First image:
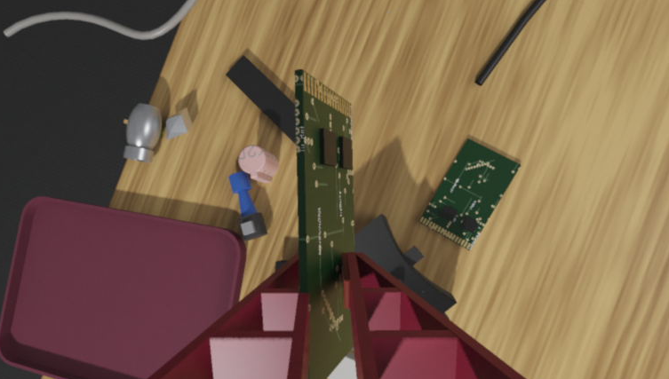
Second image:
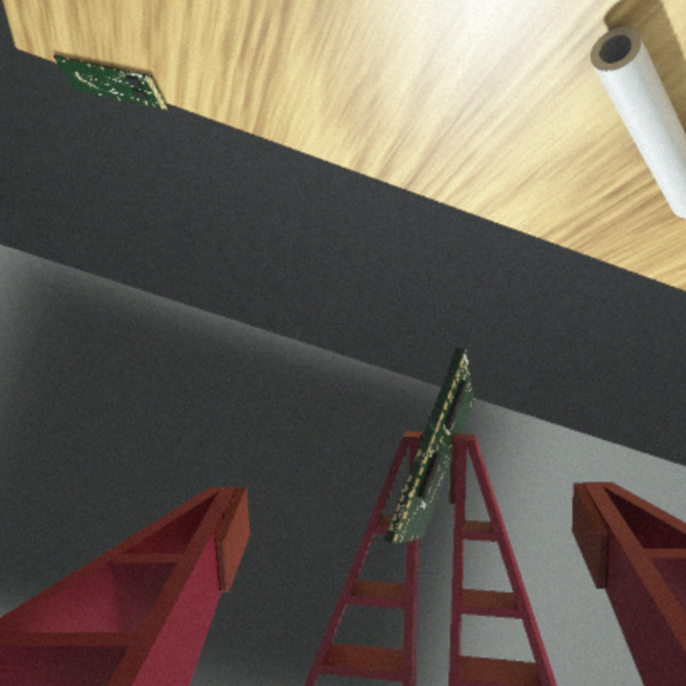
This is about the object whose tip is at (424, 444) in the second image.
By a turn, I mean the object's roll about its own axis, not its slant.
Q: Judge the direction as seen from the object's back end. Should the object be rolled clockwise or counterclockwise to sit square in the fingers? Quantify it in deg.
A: 18° clockwise

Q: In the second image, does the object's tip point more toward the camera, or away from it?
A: toward

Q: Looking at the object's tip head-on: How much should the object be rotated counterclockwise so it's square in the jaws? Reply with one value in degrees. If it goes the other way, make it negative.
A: 18
